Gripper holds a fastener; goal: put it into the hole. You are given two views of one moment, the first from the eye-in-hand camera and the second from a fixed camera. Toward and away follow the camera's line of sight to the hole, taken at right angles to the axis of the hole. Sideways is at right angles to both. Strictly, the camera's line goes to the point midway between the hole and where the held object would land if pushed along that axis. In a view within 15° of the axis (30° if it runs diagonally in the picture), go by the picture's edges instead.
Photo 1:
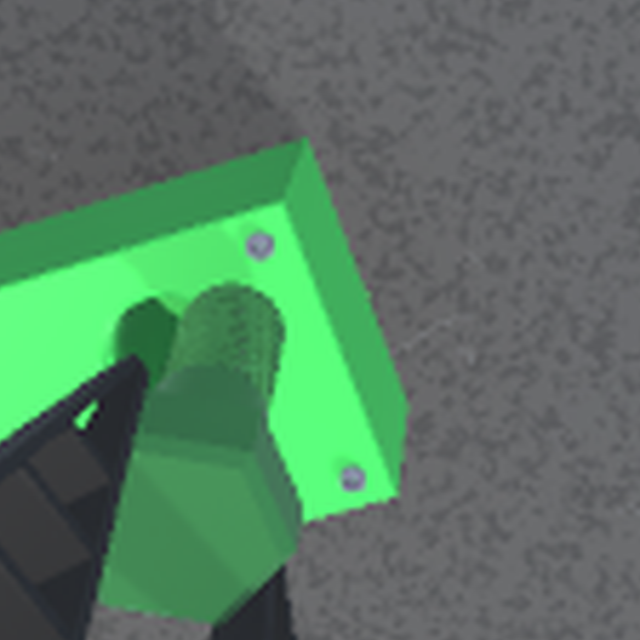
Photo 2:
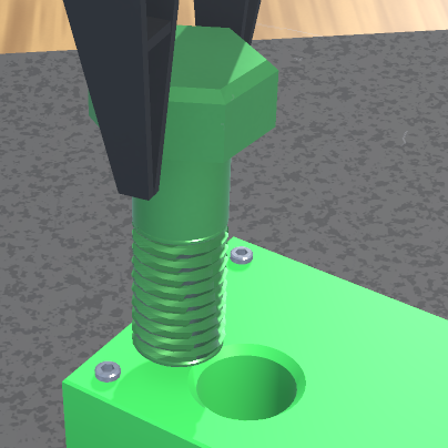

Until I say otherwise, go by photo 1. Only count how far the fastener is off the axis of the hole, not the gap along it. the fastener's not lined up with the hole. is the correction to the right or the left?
to the left
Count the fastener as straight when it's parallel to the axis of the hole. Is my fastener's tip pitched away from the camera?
No.
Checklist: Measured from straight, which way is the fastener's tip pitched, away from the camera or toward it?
The tip is pitched 2° toward the camera.
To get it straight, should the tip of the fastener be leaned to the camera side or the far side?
Lean it 2° to the far side.
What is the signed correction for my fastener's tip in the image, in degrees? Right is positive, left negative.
2°
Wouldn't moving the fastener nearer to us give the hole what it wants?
No
